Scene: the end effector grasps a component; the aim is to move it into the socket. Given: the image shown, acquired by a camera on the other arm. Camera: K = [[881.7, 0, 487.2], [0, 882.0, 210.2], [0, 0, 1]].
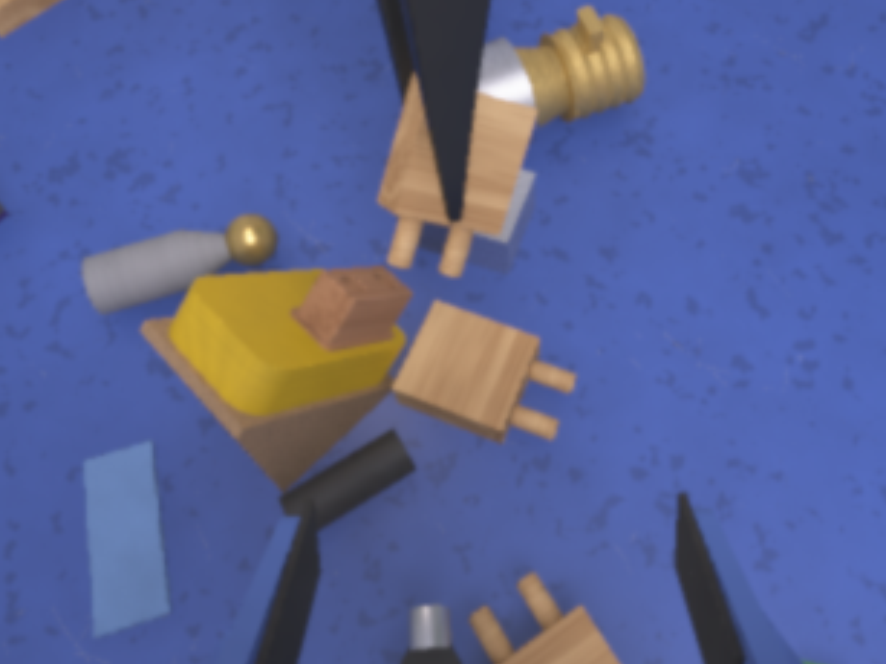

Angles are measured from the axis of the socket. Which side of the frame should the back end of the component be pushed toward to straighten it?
Right

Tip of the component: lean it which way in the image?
Left

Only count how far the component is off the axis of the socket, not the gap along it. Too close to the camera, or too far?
Too close.

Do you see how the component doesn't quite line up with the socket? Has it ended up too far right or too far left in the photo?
It's ended up too far right.

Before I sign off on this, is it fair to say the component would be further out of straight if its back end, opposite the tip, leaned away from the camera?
Yes

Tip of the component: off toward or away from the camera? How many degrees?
Toward, 9°
